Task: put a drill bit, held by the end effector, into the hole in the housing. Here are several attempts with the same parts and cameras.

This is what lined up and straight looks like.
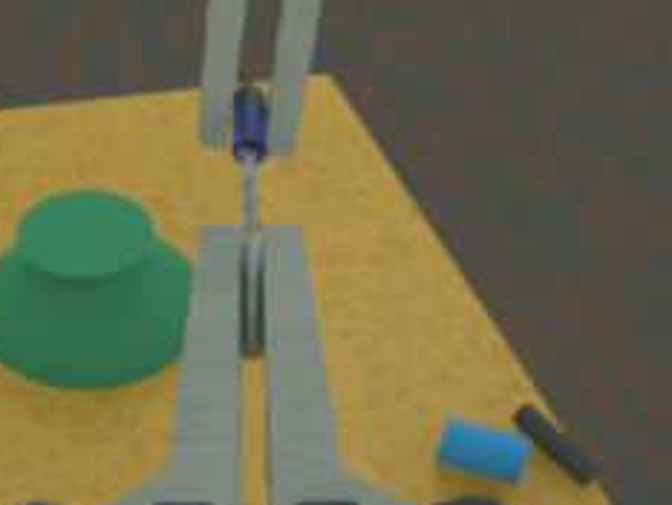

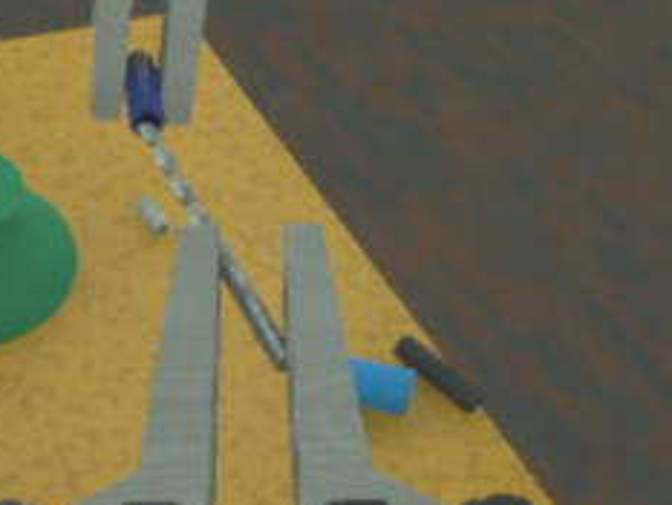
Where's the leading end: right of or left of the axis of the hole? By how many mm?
0.0 mm

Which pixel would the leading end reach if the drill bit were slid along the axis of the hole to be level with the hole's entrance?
[147, 122]

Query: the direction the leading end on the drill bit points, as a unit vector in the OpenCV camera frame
[-0.38, -0.50, 0.78]

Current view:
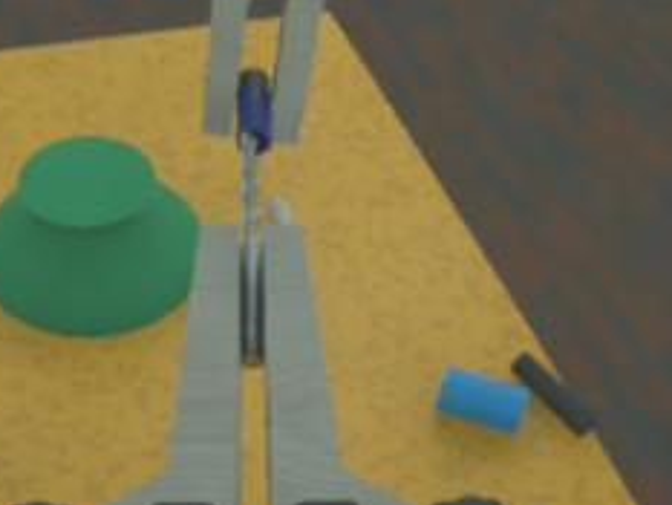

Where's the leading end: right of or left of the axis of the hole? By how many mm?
Left, 0.8 mm

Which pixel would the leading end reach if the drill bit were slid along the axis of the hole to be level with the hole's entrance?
[250, 136]

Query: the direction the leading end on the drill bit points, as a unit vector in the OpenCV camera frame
[0.01, -0.45, 0.89]
